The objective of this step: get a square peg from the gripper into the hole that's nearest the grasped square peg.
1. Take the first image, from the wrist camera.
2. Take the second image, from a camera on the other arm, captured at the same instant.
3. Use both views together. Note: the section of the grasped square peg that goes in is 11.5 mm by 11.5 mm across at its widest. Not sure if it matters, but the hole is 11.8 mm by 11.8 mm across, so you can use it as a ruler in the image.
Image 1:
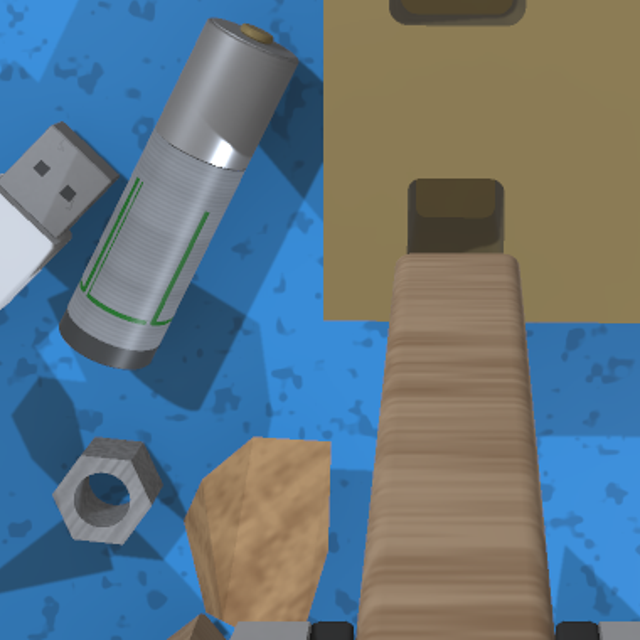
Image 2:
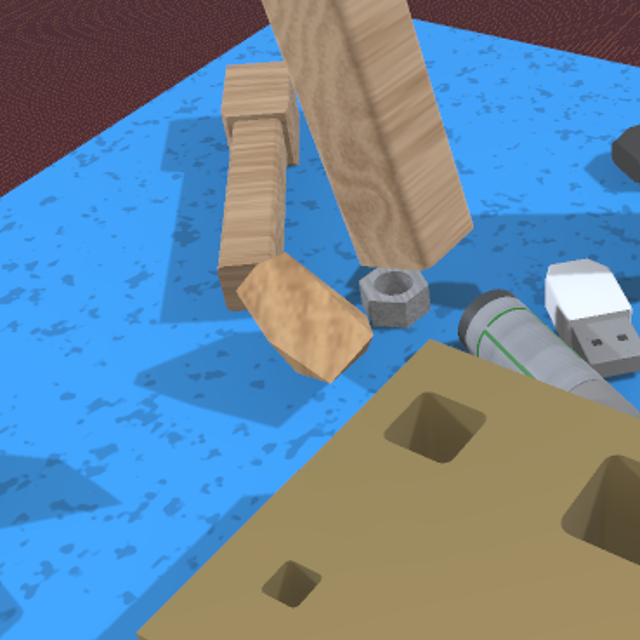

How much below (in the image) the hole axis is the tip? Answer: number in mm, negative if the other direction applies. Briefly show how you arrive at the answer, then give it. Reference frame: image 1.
Tip at (457, 307), hole at (455, 226)
Gap along the axis ≈ 32.0 mm
Pushed straight in, it lands at (456, 226)
Its miss has a component of 0.0 px down in the image
Scale that way ≈ 8.08 px/mm
Offset = 0.0 / 8.08 = 0.0 mm
=> 0.0

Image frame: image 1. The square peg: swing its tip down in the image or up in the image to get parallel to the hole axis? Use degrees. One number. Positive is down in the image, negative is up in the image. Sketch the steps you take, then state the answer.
Tip at (457, 307)
30 mm back along its center line: (456, 555)
If it were straight, that would be at (458, 448)
The difference has a component of 115.0 px down in the image
At about 14.45 px/mm, that's 115.0 / 14.45 = 8.0 mm
Its tail end leans asin(8.0 / 30) = 15° that way, so its tip points up in the image
=> 15
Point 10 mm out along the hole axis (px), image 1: (455, 247)
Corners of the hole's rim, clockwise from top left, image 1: (407, 178), (504, 178), (503, 274), (407, 273)
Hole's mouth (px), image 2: (435, 426)
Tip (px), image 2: (417, 244)
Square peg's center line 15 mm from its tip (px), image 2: (379, 132)
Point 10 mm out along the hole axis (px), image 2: (430, 375)
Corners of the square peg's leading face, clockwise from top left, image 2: (355, 265), (407, 220), (478, 224), (427, 271)
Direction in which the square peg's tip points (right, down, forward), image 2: [0.23, 0.79, 0.57]
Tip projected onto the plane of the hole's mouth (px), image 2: (435, 426)

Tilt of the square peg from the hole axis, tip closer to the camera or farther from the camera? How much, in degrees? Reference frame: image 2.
10° closer
